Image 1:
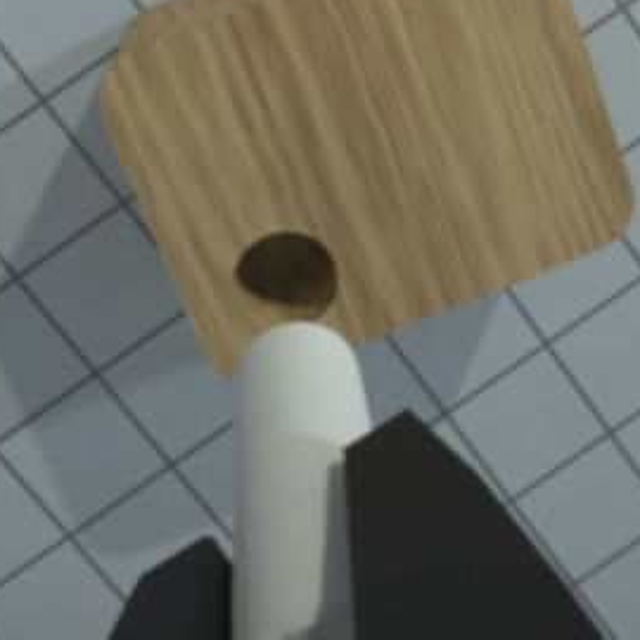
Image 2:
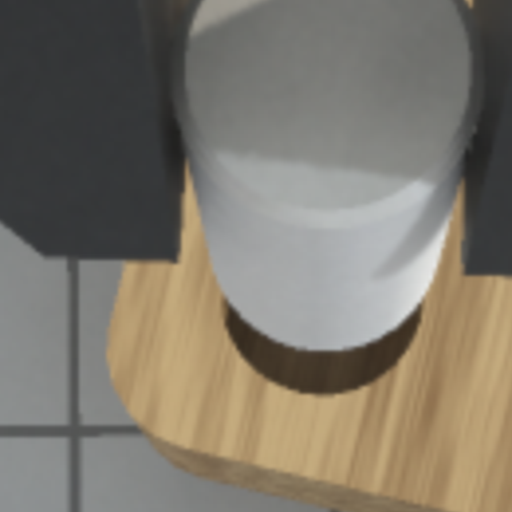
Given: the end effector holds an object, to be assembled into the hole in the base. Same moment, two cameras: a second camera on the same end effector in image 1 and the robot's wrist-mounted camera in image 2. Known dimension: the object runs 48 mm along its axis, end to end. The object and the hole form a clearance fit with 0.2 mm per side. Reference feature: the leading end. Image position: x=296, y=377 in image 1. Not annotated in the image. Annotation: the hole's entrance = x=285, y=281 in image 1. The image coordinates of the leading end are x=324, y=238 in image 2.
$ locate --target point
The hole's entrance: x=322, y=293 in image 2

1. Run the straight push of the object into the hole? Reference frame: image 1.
Yes. It's lined up and straight, so push it straight in.
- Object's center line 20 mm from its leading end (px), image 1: x=307, y=478
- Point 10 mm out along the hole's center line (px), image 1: x=289, y=313
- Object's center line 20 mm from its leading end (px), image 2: x=325, y=180
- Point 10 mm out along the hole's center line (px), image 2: x=323, y=274
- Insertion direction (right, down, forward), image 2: [-0.02, 0.07, 1.00]
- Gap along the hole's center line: 26.4 mm
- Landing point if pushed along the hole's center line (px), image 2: x=322, y=294
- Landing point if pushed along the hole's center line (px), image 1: x=286, y=281
